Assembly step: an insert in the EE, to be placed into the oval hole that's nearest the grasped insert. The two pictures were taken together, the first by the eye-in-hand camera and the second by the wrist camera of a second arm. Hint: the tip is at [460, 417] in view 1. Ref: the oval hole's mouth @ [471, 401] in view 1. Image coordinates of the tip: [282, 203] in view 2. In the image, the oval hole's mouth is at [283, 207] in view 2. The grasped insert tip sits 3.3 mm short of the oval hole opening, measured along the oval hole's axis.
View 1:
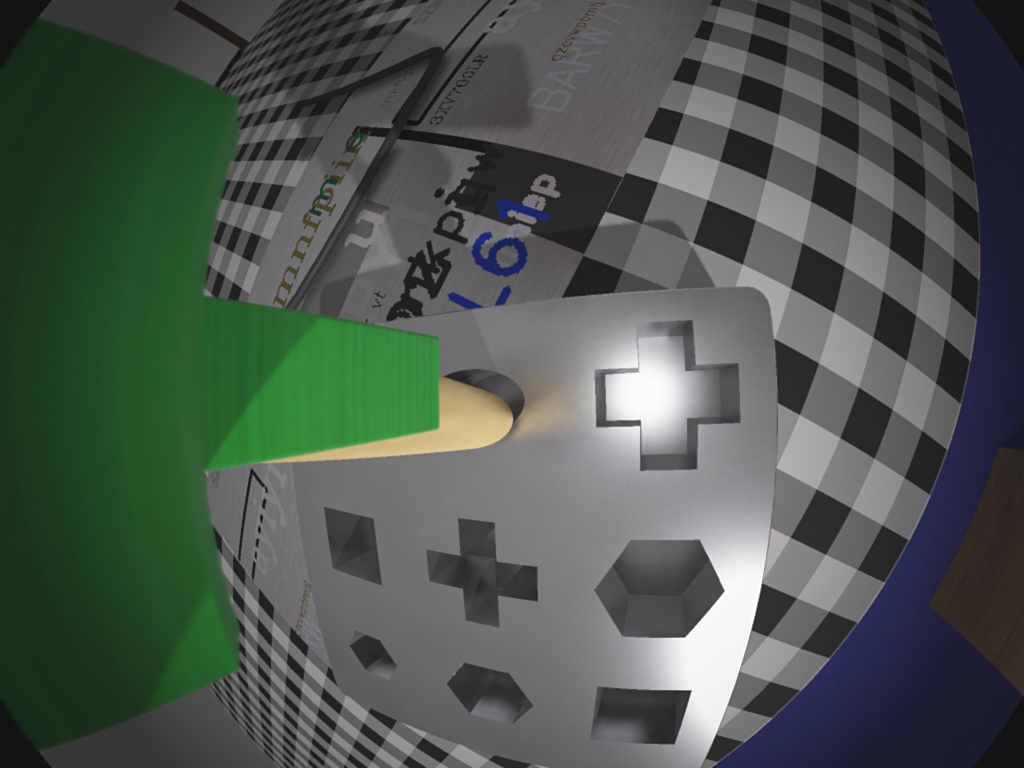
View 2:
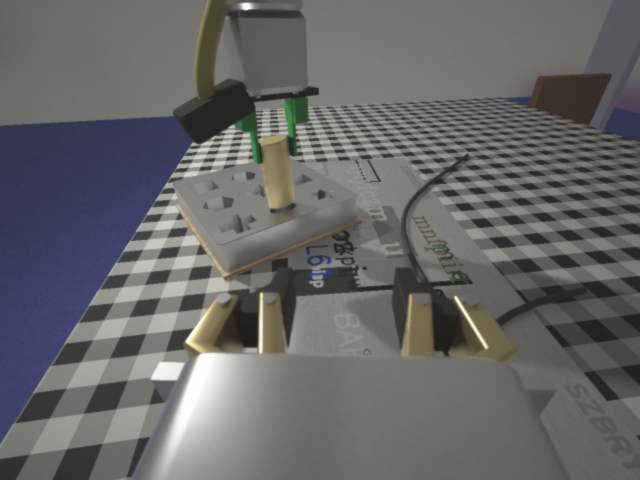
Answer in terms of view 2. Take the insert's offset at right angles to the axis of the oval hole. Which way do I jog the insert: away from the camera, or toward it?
toward
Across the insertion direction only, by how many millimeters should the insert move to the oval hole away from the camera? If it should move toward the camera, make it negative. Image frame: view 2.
-4.6 mm
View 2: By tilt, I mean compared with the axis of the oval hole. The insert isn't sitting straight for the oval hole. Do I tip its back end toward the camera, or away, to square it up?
Away
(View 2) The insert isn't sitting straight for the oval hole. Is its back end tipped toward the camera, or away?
Toward
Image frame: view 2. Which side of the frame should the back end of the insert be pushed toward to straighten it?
Right
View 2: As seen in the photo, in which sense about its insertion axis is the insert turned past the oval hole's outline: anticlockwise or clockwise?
clockwise
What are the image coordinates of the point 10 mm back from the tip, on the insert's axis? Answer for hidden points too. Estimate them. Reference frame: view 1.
[444, 416]
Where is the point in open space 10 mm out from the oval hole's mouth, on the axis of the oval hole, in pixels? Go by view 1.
[453, 402]
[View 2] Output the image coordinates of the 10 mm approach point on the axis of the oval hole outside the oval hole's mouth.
[282, 199]
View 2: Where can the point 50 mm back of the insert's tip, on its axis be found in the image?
[275, 160]
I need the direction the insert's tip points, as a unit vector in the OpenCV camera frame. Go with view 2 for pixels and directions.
[0.04, 0.74, 0.68]
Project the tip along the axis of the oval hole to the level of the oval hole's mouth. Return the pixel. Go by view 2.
[282, 205]
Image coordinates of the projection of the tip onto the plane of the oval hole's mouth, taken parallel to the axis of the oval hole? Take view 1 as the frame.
[466, 417]
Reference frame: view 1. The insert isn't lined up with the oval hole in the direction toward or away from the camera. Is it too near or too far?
Too far
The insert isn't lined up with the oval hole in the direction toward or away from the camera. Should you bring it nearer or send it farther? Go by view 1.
Nearer
